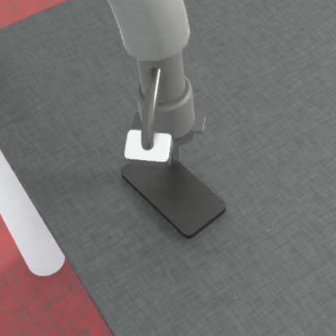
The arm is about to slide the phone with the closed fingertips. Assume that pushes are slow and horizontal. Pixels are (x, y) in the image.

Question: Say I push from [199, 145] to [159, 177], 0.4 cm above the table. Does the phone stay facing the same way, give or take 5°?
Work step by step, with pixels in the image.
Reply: In the image, it goes mostly left.
The center of mass is at [172, 189].
The push's line passes above the center of mass.
Pushing left, above the center of mass, turns it counterclockwise.
Answer: No.
